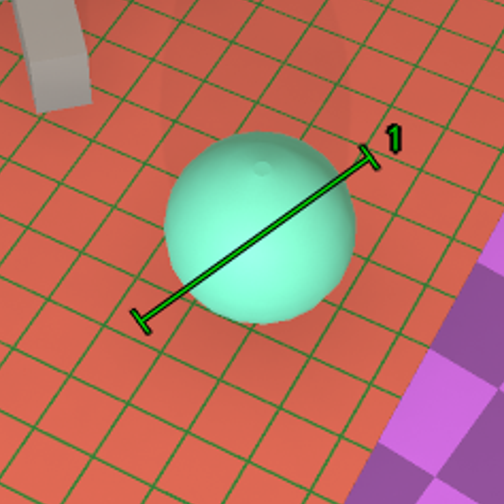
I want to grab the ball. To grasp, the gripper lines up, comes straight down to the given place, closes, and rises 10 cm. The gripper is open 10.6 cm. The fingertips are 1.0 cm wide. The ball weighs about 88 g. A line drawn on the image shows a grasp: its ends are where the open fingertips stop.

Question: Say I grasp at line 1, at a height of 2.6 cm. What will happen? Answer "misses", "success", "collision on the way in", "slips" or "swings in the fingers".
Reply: success
